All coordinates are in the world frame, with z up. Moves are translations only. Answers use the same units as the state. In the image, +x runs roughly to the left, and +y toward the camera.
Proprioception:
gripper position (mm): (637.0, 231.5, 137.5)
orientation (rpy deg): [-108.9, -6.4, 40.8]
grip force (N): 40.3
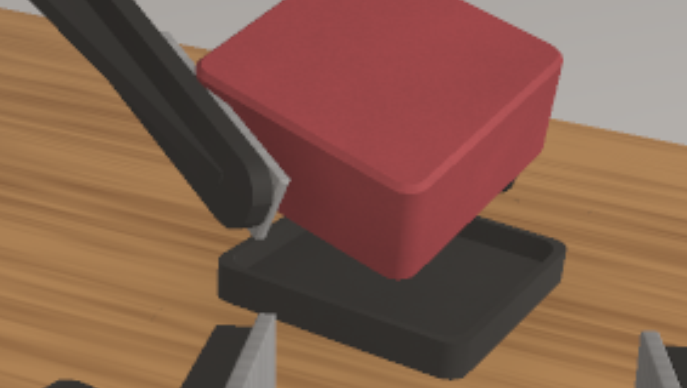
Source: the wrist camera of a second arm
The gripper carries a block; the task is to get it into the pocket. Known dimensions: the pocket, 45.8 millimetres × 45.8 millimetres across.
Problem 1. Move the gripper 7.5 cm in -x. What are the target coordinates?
(562.0, 231.5, 137.5)
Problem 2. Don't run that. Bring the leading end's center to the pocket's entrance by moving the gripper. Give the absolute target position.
(630.7, 229.9, 118.3)
